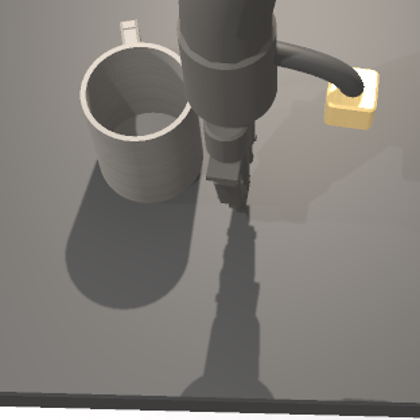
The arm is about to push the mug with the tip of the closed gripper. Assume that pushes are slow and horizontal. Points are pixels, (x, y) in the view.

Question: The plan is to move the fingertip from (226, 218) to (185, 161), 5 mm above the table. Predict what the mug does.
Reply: It slides, and turns counterclockwise by about 20° (seen from above).
